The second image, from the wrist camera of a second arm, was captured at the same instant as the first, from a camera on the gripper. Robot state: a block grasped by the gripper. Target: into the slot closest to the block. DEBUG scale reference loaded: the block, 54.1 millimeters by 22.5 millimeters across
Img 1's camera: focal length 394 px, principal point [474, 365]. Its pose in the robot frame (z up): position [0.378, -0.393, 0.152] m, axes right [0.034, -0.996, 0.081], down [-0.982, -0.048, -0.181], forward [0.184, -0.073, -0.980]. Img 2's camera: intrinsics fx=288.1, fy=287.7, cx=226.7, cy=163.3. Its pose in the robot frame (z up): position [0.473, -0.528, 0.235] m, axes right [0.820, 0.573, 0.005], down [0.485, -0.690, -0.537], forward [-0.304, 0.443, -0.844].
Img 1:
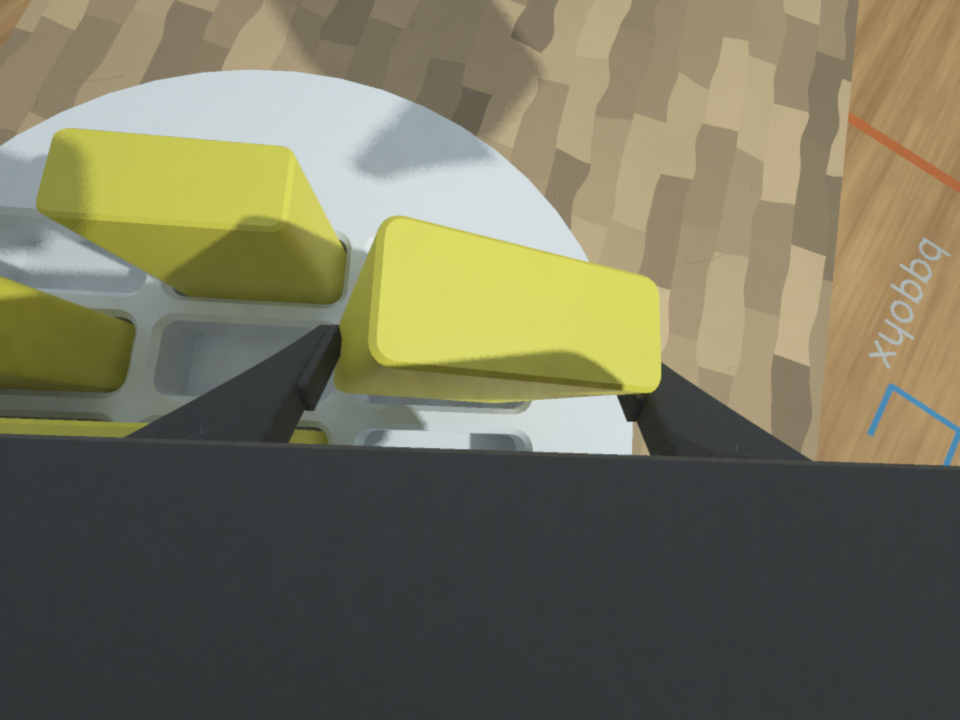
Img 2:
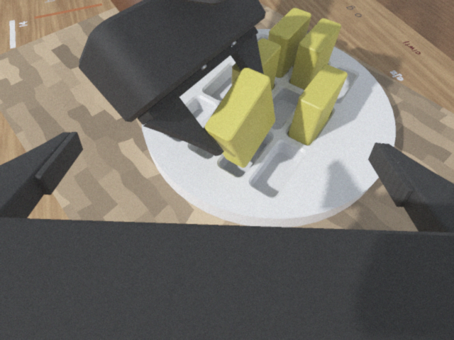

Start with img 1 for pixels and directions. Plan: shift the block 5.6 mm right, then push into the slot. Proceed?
Not yet. Swing the block's rear end 19 degrees left and 3 degrees toward the top of the picture, pivoting on its lower end. Then make that move, and guide it straight in.
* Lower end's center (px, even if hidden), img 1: [427, 362]
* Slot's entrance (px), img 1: [444, 368]
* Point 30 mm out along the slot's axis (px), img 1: [445, 349]
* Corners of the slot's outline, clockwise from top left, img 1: [362, 328], [527, 337], [527, 409], [356, 402]
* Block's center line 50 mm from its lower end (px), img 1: [501, 330]
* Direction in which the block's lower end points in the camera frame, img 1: [-0.40, 0.12, 0.91]
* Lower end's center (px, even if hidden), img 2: [250, 138]
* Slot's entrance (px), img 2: [246, 149]
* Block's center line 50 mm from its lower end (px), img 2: [240, 112]
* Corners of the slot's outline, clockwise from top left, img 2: [251, 123], [273, 135], [240, 177], [216, 163]
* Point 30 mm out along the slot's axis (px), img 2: [248, 127]
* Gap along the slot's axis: 9.9 mm
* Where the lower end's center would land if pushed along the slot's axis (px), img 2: [249, 145]
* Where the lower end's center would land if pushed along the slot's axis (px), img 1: [428, 367]

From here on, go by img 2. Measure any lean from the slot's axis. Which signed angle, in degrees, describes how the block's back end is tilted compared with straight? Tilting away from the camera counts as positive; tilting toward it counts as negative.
-16°

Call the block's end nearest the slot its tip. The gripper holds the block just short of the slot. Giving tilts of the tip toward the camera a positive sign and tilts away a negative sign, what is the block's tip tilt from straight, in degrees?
-16°
